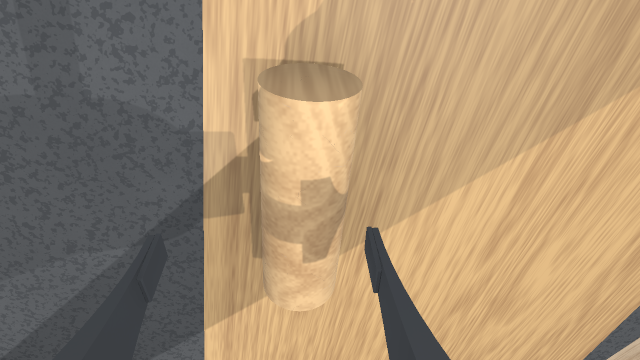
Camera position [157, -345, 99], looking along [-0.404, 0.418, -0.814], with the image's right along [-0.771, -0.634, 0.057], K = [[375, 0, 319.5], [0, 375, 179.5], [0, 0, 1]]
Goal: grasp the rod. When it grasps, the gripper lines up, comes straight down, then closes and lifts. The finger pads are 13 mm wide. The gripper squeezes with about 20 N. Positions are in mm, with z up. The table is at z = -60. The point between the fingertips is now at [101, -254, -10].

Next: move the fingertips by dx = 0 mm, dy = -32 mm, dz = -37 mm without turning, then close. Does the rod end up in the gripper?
Yes.

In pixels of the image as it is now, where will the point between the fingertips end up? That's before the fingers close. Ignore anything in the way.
[312, 139]

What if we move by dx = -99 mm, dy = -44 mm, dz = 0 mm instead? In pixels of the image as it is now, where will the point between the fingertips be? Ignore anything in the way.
[503, 277]

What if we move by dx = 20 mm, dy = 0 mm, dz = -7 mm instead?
[224, 205]

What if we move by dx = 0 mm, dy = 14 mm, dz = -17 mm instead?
[251, 231]

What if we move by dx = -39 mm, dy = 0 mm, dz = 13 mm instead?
[343, 304]

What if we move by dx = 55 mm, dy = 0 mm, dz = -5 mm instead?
[137, 164]

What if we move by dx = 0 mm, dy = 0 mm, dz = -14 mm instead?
[268, 216]
